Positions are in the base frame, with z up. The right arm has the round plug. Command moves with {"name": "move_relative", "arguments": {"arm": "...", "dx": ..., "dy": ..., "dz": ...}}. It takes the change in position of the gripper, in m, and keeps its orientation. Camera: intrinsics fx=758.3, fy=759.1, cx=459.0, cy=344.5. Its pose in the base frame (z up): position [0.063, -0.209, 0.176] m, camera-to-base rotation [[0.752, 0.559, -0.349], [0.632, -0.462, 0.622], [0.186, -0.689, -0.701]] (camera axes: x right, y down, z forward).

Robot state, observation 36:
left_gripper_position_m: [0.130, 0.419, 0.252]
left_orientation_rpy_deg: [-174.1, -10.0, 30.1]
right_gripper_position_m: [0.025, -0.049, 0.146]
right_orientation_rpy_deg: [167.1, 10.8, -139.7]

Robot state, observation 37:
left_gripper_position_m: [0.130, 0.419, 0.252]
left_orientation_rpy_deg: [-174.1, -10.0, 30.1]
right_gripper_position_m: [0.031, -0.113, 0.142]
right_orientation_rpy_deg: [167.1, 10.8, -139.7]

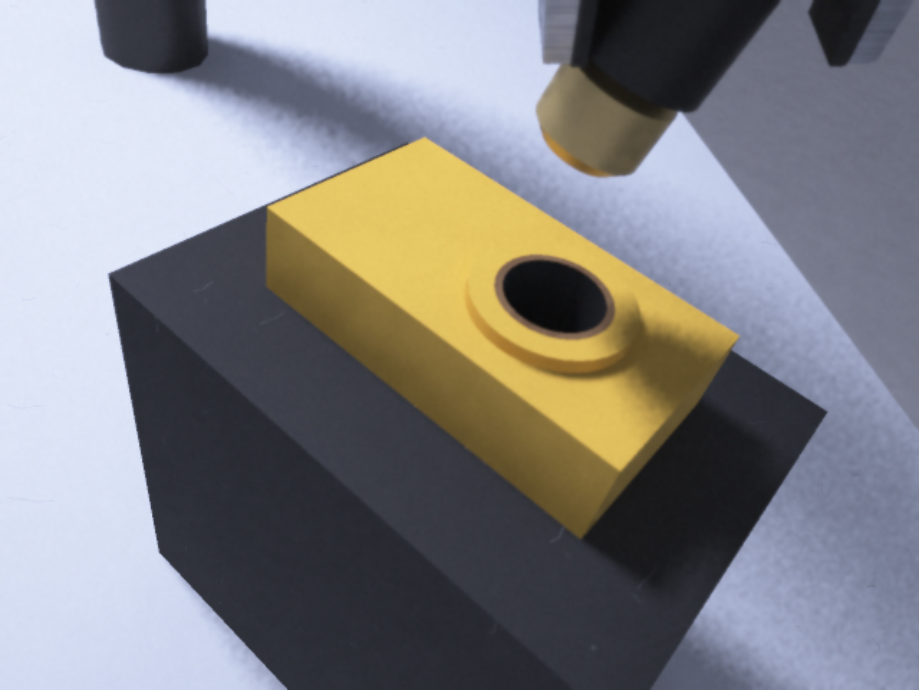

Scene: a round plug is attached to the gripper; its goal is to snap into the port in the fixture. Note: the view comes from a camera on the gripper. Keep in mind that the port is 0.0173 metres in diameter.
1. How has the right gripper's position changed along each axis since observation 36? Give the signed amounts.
[0.006, -0.064, -0.004]

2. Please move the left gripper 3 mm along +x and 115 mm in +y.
{"name": "move_relative", "arguments": {"arm": "left", "dx": 0.003, "dy": 0.115, "dz": 0.000}}
